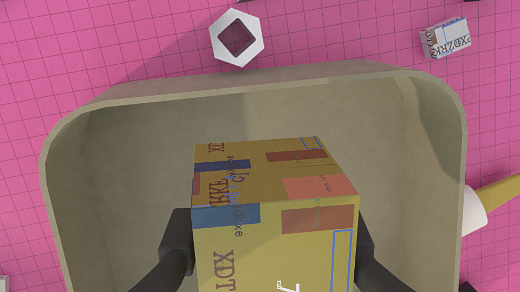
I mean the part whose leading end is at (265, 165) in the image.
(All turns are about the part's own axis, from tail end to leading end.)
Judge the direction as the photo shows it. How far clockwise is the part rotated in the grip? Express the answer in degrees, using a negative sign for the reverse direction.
-6.9
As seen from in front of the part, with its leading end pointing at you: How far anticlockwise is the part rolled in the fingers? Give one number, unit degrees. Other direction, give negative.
6.9
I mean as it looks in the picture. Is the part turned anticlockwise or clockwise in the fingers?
Anticlockwise
